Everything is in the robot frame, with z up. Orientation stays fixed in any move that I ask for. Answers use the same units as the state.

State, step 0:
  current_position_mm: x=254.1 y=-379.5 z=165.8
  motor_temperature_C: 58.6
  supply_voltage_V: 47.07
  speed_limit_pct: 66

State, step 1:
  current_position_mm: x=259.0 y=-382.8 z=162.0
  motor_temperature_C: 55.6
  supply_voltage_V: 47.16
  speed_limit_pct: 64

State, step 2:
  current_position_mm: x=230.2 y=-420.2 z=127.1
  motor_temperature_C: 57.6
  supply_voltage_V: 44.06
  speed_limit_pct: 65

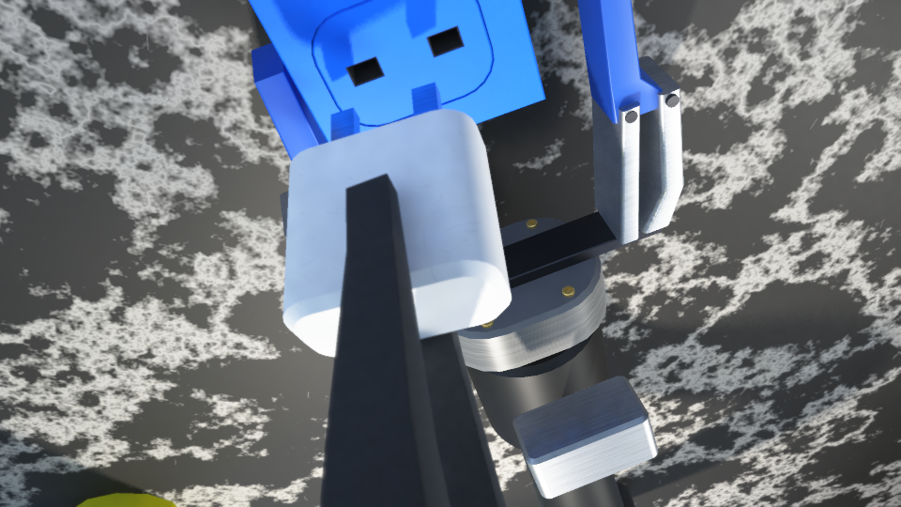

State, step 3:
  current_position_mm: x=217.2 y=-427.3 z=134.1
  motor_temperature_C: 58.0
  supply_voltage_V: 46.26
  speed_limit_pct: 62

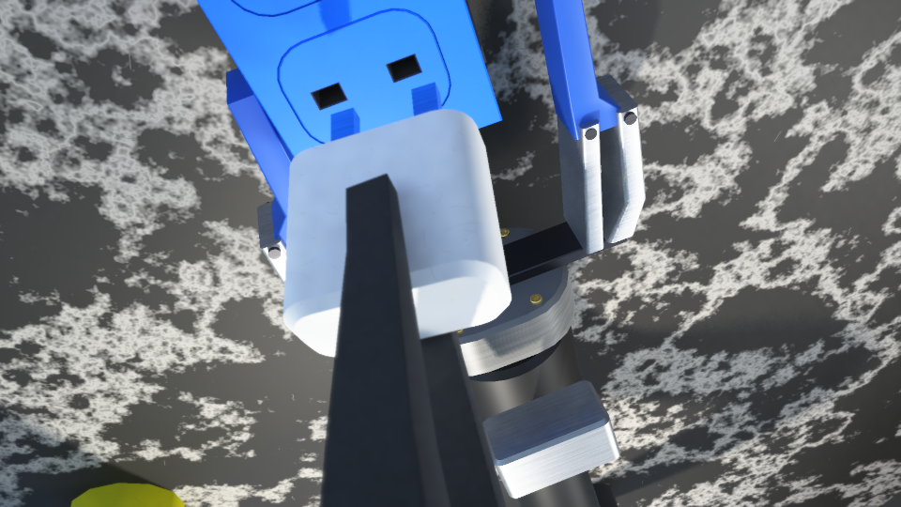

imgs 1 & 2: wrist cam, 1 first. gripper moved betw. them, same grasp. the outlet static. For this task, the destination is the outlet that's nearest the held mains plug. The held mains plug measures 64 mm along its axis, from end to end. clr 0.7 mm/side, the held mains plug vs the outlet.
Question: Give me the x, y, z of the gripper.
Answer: x=217.2 y=-427.3 z=134.1
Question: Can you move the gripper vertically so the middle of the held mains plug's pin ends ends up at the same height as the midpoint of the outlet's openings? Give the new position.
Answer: x=217.2 y=-427.3 z=118.9
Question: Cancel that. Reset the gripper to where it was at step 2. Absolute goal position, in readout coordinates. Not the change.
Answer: x=230.2 y=-420.2 z=127.1
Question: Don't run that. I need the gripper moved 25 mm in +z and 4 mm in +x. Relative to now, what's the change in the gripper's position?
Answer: x=4.0 y=0.0 z=25.0
